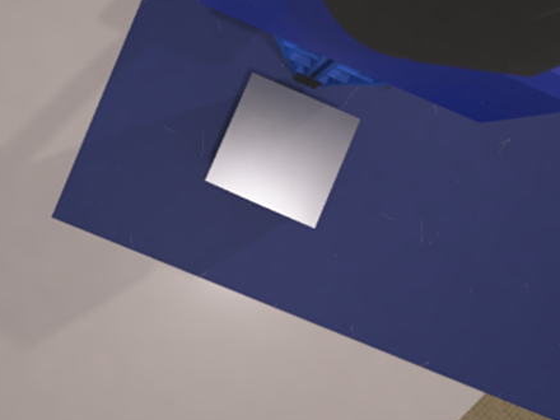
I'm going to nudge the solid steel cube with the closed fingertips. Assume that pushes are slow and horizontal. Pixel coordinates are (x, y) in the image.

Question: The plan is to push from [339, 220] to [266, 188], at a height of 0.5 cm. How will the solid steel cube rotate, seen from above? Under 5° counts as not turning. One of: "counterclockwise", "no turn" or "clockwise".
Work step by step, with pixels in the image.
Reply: In the image, it goes mostly left.
The center of mass is at [277, 150].
The push's line passes below the center of mass.
Pushing left, below the center of mass, turns it clockwise.
Answer: clockwise
